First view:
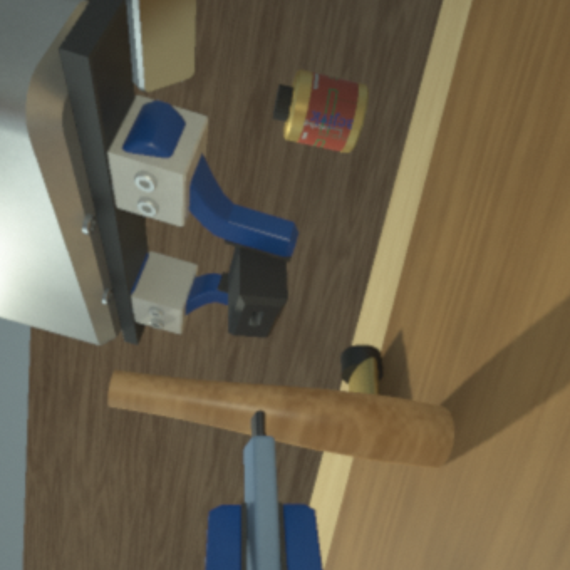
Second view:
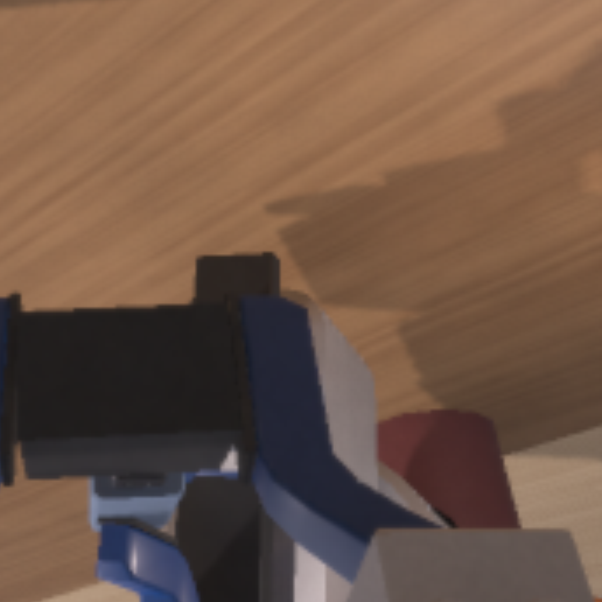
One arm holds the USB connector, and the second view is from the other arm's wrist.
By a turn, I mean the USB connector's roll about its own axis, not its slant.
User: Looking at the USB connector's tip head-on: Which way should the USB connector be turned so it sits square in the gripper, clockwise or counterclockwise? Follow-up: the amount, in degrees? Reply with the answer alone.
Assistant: clockwise, 10°
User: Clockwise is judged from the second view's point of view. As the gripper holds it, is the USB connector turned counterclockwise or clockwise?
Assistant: counterclockwise
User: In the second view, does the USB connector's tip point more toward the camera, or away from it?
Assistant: toward
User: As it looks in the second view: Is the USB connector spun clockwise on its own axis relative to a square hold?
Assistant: no
